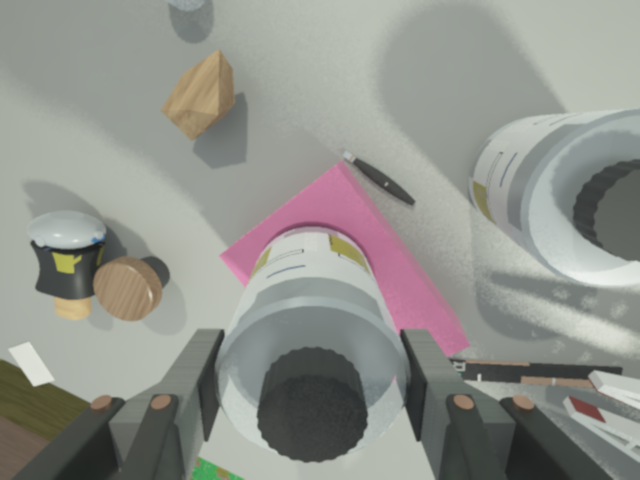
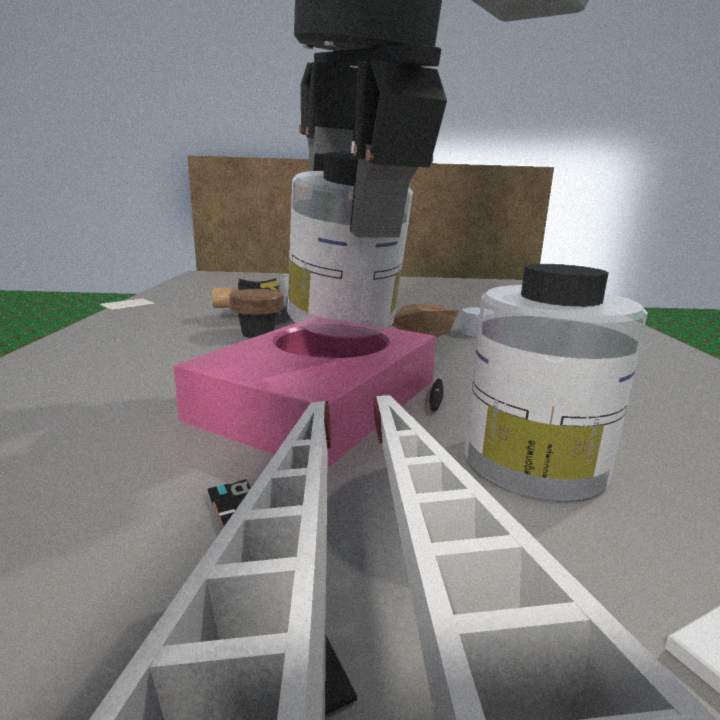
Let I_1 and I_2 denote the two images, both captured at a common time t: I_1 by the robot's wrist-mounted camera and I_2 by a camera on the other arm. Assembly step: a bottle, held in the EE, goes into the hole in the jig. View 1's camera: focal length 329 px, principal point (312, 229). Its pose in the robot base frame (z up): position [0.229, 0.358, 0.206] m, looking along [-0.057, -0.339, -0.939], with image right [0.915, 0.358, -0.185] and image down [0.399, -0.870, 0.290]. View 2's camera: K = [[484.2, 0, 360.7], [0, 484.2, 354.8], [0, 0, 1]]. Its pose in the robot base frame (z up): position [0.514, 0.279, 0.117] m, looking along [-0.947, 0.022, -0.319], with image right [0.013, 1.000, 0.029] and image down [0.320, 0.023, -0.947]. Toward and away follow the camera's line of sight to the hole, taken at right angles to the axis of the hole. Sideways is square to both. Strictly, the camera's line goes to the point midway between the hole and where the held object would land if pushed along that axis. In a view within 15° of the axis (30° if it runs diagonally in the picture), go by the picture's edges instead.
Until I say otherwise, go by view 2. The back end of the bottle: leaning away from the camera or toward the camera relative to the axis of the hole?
Toward
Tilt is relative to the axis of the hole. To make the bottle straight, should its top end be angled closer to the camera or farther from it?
It should be angled farther from the camera.
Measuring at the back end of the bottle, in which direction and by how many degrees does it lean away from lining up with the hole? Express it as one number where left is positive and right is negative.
-4°
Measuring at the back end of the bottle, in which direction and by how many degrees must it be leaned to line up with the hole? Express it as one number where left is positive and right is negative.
+4°
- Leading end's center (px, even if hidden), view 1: (312, 281)
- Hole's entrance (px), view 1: (314, 279)
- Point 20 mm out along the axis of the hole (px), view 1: (308, 295)
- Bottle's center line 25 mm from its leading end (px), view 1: (312, 305)
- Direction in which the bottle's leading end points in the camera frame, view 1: [0.00, -0.29, 0.96]
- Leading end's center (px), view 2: (340, 316)
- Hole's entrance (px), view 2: (331, 339)
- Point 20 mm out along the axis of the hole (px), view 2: (331, 307)
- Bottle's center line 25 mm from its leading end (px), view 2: (344, 276)
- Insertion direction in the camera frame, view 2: [-0.03, 0.95, 0.32]
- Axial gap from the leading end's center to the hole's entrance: 14.5 mm
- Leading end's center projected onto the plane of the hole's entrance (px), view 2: (340, 339)
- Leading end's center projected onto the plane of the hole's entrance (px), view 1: (316, 270)
